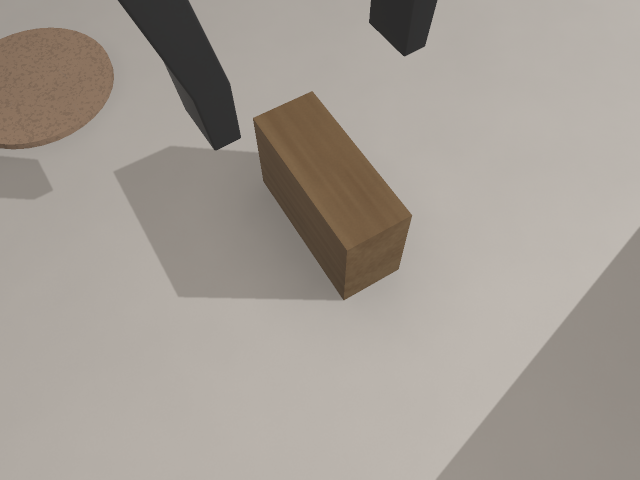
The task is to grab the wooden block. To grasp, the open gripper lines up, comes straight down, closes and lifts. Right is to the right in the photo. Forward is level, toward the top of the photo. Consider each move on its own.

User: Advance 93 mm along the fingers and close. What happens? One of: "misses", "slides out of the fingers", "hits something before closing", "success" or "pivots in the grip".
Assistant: success

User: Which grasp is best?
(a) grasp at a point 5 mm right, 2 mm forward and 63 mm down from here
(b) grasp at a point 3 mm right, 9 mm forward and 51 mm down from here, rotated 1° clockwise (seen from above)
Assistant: (a)

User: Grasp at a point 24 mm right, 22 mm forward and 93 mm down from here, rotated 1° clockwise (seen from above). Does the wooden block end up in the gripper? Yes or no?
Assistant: No

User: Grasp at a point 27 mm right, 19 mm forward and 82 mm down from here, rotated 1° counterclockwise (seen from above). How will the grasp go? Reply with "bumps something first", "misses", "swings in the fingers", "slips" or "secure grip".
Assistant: bumps something first

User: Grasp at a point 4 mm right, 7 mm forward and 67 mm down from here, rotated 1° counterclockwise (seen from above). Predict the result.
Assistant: It's held firmly, and lifts cleanly.

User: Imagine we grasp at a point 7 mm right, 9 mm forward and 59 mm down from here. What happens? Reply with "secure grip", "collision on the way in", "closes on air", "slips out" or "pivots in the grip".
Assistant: secure grip
